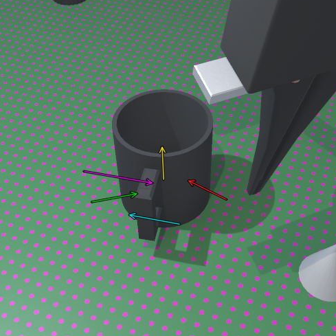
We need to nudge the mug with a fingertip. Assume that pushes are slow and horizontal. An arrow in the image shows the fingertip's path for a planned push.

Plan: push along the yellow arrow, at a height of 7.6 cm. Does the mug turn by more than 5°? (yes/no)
no
